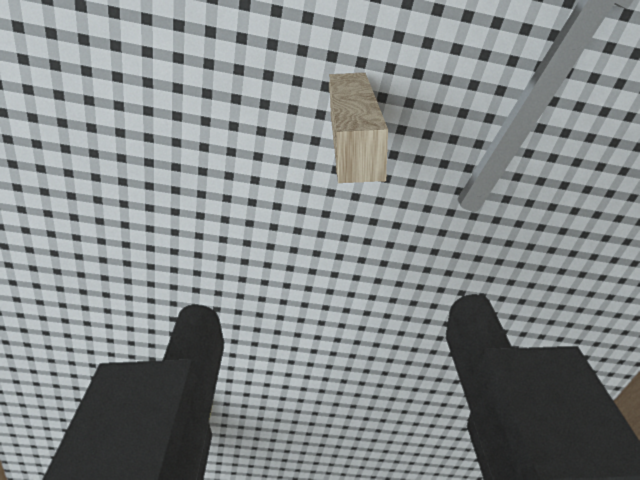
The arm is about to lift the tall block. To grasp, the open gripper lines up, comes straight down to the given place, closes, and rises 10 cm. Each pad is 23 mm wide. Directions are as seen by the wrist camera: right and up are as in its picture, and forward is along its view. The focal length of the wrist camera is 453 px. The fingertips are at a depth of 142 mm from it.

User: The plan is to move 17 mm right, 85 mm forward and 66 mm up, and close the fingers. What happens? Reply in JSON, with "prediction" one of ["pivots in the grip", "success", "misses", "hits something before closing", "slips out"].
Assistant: {"prediction": "slips out"}

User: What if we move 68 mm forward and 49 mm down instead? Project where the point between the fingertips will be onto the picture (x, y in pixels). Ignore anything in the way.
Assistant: (329, 400)

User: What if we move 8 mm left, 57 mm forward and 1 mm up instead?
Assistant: (311, 295)

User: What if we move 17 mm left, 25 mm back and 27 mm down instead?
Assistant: (272, 445)

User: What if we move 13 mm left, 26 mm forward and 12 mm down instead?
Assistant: (295, 342)
